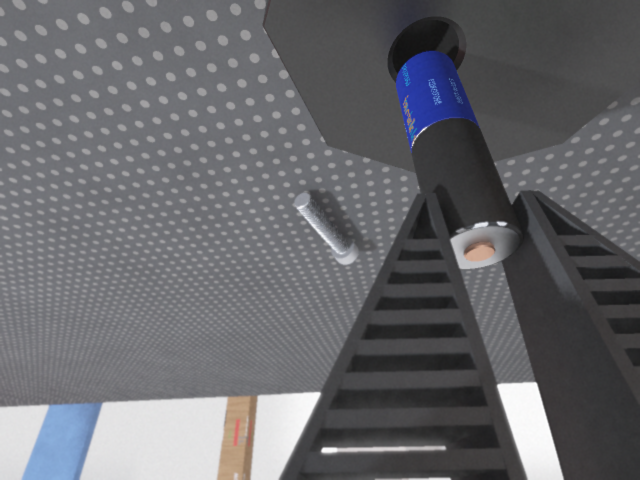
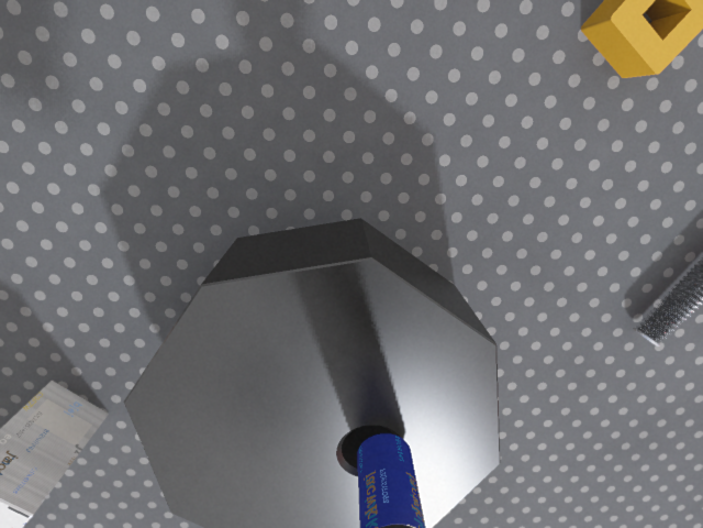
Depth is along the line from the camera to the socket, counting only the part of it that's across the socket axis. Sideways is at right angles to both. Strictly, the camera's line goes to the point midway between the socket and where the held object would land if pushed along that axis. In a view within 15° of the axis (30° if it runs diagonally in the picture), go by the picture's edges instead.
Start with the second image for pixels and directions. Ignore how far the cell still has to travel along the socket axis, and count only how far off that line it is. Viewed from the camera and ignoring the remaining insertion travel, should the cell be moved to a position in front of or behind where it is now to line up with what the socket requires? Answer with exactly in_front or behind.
behind
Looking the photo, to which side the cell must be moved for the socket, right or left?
Left
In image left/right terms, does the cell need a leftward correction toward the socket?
Yes
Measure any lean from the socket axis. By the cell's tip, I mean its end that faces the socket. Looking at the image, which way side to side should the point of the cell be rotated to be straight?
Left
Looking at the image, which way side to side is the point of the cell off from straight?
Right
